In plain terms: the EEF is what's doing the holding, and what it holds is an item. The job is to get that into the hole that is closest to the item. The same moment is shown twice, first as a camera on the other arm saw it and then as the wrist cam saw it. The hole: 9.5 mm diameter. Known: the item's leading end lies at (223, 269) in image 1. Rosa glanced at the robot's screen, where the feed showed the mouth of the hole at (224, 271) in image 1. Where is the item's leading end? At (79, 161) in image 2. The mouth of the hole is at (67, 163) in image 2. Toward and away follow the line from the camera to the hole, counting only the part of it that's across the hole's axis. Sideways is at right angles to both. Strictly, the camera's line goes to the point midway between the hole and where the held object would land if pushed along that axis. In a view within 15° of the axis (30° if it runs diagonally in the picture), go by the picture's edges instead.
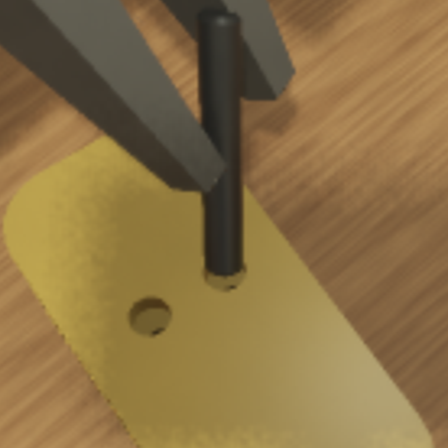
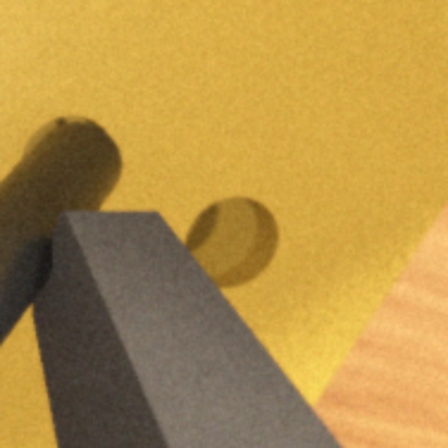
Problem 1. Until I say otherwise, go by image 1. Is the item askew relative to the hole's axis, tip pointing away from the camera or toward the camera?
Toward

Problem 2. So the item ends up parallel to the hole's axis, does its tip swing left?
No
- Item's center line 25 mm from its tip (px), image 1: (221, 156)
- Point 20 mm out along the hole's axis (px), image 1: (208, 219)
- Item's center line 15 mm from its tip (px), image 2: (35, 213)
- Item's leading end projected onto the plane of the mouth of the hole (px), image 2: (73, 158)
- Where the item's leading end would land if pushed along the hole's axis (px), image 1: (225, 274)

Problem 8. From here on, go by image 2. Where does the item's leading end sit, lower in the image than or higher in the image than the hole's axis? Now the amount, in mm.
Higher, 0.7 mm

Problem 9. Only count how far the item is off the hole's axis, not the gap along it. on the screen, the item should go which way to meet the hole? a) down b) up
a
